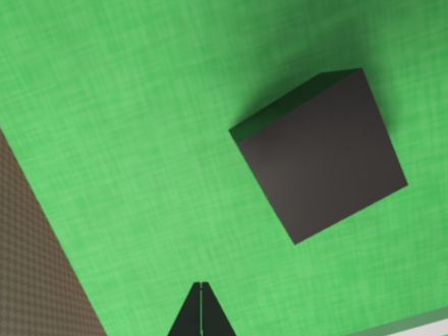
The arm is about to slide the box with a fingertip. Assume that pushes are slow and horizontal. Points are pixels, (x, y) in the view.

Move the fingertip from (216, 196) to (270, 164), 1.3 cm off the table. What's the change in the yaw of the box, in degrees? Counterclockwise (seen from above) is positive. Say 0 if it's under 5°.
0
